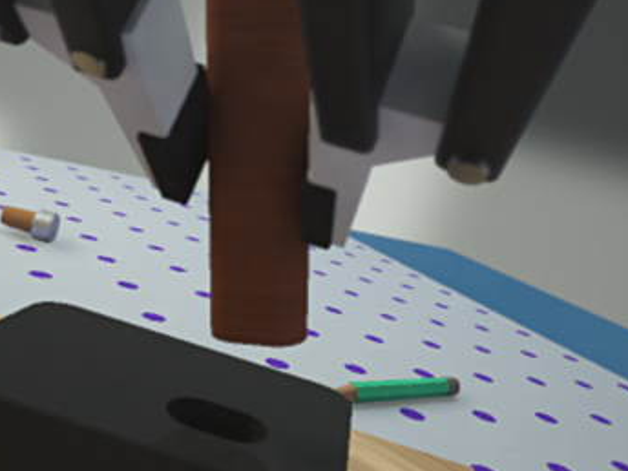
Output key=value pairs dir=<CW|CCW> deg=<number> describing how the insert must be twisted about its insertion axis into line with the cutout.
dir=CCW deg=4

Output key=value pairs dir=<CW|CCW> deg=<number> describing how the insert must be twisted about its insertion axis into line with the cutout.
dir=CCW deg=4

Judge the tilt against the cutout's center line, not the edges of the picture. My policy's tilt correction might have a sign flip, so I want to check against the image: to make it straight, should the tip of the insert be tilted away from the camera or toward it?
The tip should be tilted toward the camera.

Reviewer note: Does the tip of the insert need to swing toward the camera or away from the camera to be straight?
The tip needs to swing 4° toward the camera.

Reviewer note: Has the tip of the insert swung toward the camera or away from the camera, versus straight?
The tip has swung 4° away from the camera.

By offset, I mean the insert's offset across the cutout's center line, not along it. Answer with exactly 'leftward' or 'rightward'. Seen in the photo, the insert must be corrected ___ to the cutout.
leftward

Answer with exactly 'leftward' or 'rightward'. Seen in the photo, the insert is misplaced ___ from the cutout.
rightward

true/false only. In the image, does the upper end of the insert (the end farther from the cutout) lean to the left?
true

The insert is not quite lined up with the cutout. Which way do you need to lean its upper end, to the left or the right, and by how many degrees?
To the right, 15°

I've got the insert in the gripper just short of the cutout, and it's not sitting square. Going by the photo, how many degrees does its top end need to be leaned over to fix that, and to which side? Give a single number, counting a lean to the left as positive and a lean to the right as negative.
-15°

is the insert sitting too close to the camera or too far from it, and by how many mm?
too far from the camera, 1.7 mm
